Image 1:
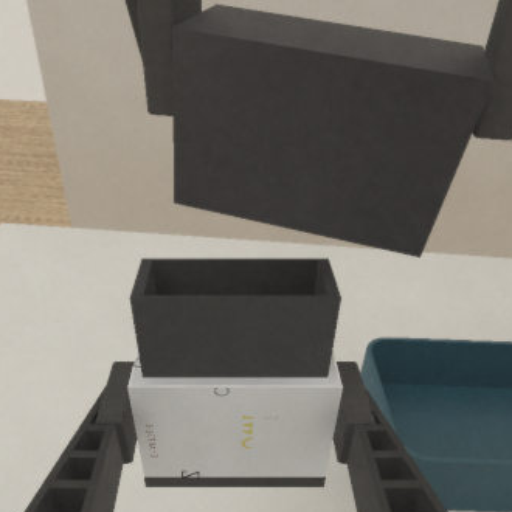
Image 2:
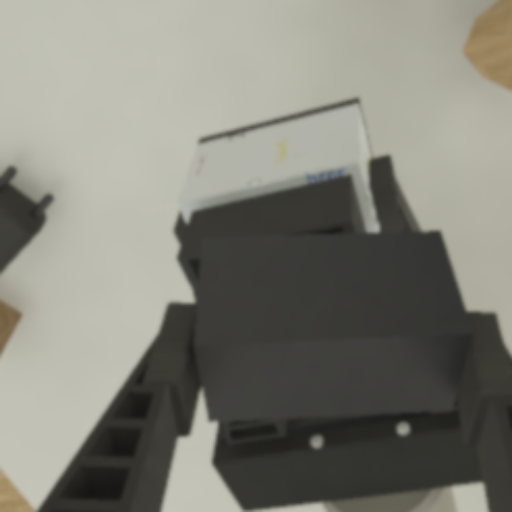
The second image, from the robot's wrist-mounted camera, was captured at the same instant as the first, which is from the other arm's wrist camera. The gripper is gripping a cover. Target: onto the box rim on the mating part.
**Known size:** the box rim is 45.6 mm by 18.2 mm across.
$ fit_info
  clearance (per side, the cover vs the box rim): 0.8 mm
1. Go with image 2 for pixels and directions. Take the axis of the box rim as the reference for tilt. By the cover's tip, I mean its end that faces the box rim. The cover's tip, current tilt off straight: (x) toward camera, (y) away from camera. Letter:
x
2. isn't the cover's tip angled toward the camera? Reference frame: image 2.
yes
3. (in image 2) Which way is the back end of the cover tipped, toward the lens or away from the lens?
Away from the lens
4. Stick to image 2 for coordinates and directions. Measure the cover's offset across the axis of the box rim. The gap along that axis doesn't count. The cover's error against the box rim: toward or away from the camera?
Toward
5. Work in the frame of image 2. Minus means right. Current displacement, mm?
-12 mm
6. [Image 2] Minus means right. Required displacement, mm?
12 mm
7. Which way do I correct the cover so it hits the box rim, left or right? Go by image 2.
left
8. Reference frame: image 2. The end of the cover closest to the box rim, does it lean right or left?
It leans left.
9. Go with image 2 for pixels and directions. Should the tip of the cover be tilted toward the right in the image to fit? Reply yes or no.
yes
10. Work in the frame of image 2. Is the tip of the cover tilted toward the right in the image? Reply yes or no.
no
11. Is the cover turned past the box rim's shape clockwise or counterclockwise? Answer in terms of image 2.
clockwise
